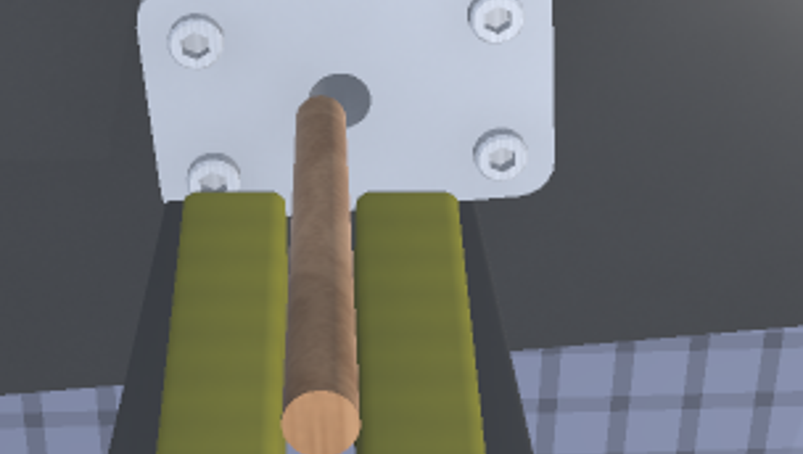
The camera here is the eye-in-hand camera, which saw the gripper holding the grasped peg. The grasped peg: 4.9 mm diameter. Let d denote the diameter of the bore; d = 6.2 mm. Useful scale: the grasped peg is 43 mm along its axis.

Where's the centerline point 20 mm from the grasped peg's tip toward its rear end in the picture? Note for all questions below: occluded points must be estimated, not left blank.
(320, 225)

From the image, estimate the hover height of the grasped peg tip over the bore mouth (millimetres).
0.4 mm

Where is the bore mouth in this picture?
(339, 101)

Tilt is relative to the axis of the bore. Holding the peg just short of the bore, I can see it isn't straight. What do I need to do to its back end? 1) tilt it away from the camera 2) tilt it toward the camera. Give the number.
1

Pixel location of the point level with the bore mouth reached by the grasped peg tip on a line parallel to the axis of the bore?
(320, 116)

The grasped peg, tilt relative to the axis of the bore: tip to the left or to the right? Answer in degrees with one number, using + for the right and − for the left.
1

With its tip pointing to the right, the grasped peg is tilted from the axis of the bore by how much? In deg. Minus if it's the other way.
1

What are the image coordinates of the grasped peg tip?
(320, 118)

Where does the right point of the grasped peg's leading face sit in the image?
(345, 116)

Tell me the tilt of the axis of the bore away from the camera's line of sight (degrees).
30°

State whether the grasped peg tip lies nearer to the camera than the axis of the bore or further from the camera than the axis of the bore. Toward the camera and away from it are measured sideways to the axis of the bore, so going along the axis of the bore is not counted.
Further

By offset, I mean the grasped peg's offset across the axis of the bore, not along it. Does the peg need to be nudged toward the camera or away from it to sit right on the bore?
Toward it
